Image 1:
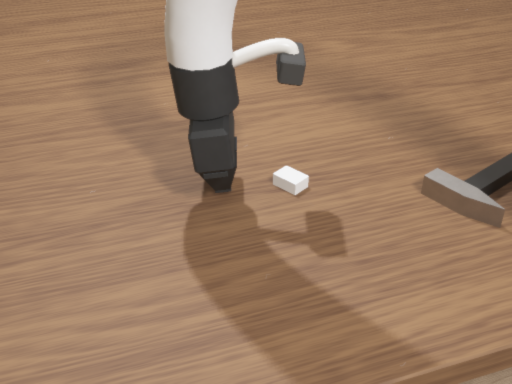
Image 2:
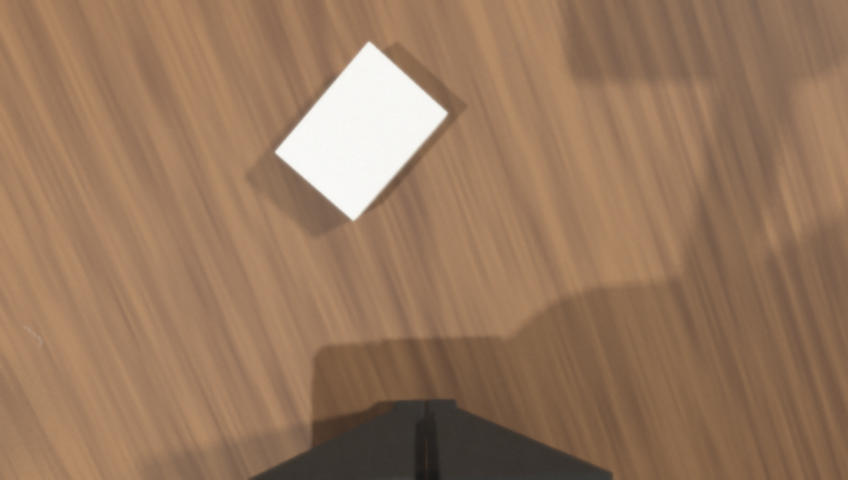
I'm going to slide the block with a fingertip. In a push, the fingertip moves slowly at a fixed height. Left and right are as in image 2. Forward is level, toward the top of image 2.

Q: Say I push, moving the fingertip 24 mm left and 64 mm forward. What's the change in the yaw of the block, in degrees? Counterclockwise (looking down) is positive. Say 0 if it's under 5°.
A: -36
